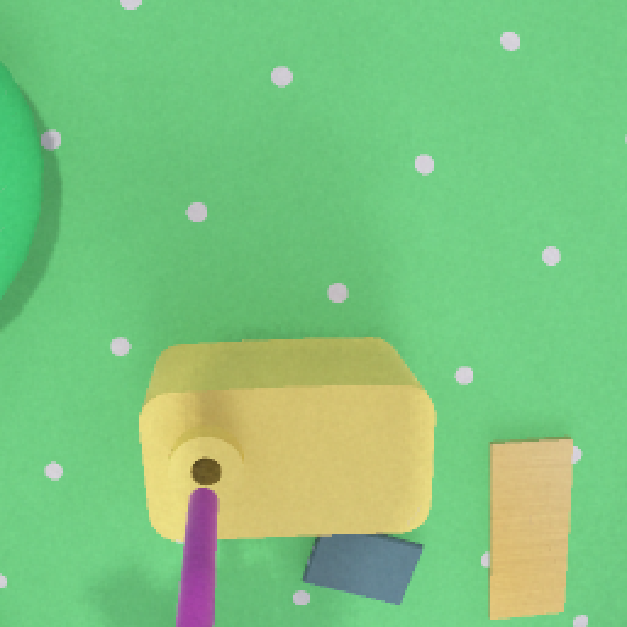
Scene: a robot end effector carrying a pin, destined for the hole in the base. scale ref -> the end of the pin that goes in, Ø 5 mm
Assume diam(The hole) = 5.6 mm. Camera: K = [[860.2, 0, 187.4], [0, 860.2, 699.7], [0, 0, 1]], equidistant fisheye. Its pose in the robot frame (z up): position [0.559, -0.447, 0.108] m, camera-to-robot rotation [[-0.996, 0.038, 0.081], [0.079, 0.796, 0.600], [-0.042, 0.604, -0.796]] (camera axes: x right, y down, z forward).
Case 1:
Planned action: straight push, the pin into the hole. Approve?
Yes. It's lined up and straight, so slide it straight in.
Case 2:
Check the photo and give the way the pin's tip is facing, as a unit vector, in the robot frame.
[0.00, 0.00, -1.00]
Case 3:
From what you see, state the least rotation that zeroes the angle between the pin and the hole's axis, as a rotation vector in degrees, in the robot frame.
[0, 0, 0]
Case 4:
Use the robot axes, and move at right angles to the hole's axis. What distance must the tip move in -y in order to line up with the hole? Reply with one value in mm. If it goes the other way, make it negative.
0.1
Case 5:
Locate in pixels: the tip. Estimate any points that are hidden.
(203, 501)
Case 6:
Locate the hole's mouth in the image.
(206, 472)
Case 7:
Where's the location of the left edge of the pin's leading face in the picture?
(188, 500)
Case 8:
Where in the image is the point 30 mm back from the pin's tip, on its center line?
(197, 587)
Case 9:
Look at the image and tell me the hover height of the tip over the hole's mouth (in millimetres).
13.0 mm
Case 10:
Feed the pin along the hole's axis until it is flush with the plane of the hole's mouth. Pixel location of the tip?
(205, 472)
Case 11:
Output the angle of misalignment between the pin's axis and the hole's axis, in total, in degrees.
0.2°
